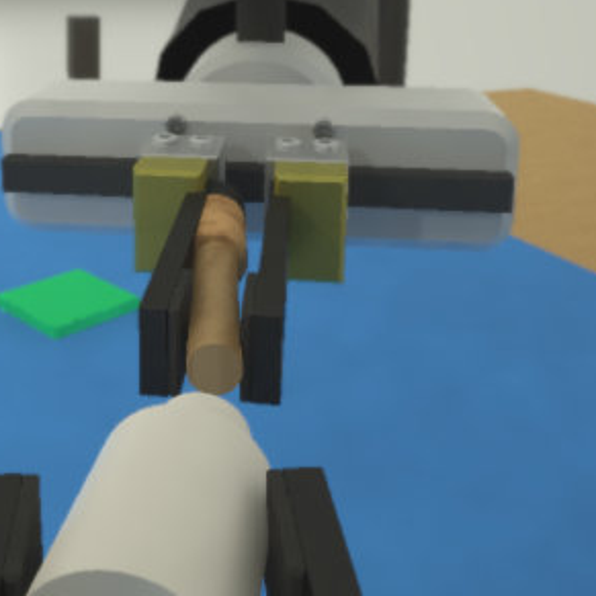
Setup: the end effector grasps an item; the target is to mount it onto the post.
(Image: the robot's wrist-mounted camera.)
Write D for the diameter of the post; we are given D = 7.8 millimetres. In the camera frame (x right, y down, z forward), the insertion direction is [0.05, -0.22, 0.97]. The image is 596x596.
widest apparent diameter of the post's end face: 57 px
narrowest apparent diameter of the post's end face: 51 px
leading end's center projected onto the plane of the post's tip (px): (204, 382)
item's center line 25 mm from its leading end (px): (153, 580)
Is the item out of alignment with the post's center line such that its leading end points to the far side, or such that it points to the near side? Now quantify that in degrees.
0°
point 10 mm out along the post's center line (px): (214, 410)
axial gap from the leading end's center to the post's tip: 13 mm
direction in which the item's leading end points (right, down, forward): [0.23, -0.21, 0.95]
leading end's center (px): (202, 436)
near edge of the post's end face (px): (214, 344)
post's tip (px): (214, 370)
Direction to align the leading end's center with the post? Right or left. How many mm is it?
right, 1 mm
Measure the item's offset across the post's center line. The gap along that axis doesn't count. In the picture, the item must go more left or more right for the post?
More right
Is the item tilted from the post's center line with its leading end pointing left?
no
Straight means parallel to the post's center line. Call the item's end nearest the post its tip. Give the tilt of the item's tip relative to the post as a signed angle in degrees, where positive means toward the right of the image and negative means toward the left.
+10°
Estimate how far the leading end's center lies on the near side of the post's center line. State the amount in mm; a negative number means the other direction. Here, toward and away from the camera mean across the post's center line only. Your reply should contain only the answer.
-2
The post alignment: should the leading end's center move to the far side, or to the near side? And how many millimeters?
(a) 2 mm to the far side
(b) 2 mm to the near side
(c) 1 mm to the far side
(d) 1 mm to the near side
b
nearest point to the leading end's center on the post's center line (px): (214, 423)
